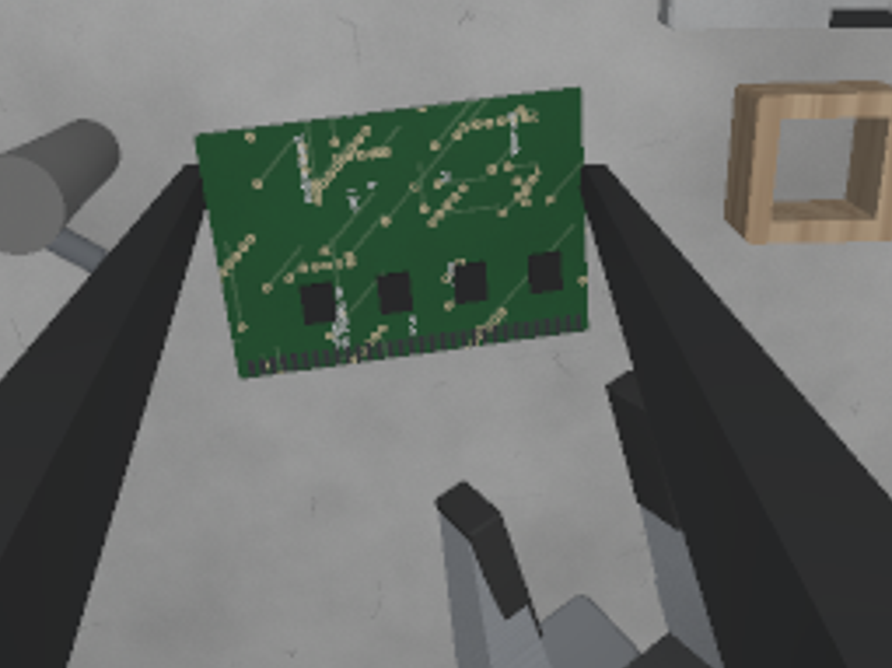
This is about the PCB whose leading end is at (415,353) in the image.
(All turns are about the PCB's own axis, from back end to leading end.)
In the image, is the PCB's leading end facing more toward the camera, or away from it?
away
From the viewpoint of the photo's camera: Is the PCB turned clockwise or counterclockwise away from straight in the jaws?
counterclockwise
